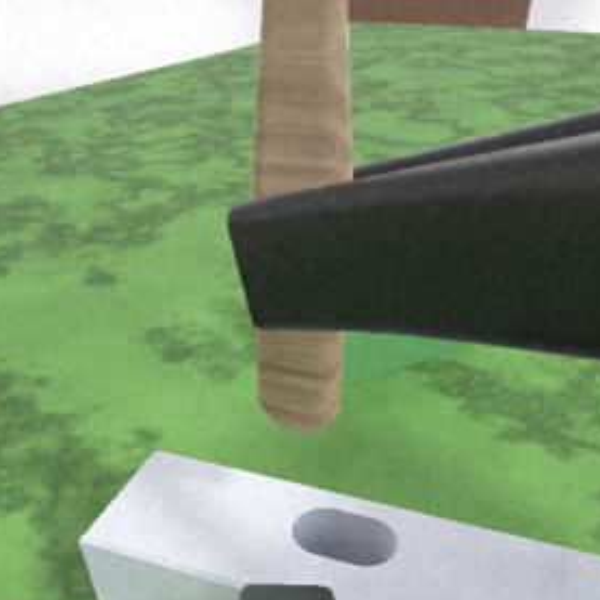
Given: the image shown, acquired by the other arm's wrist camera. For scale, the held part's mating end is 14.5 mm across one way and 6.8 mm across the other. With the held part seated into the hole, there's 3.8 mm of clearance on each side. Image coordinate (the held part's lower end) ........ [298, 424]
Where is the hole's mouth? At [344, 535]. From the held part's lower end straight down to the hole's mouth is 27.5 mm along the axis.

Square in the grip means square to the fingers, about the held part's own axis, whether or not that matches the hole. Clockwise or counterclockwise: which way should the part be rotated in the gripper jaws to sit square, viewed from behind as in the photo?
Clockwise

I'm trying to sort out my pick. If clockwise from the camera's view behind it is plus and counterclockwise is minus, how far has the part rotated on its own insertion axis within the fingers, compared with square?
-21°
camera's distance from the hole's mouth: 13.1 cm
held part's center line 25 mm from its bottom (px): [300, 286]
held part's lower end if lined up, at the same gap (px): [353, 425]
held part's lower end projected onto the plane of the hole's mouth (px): [296, 534]

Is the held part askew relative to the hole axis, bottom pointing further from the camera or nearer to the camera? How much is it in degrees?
0°
